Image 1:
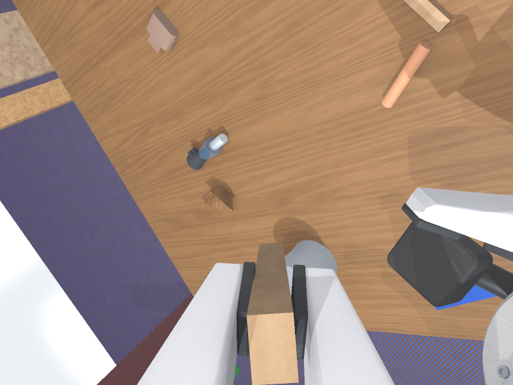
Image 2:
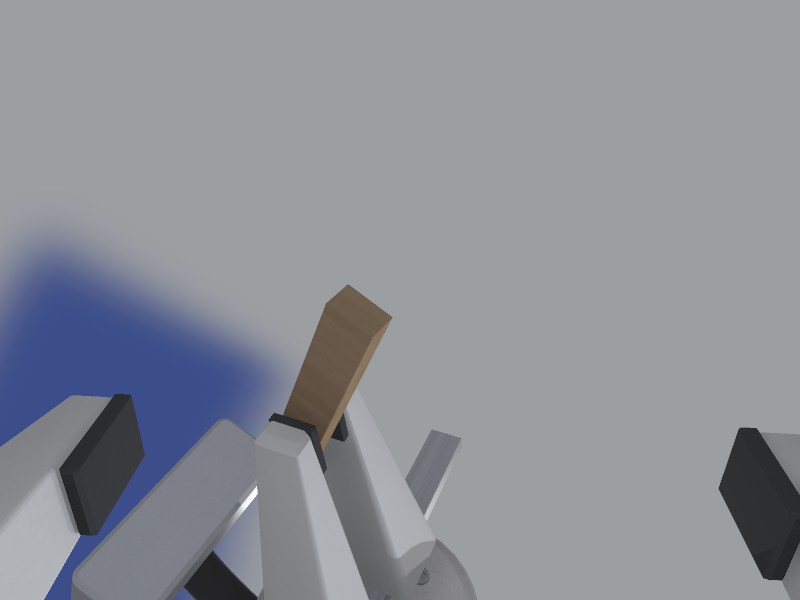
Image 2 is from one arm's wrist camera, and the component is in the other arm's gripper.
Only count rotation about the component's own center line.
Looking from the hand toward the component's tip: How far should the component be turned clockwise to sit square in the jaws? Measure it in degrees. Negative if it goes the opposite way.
7
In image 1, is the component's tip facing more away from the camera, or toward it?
away
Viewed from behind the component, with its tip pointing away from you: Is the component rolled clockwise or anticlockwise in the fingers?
anticlockwise
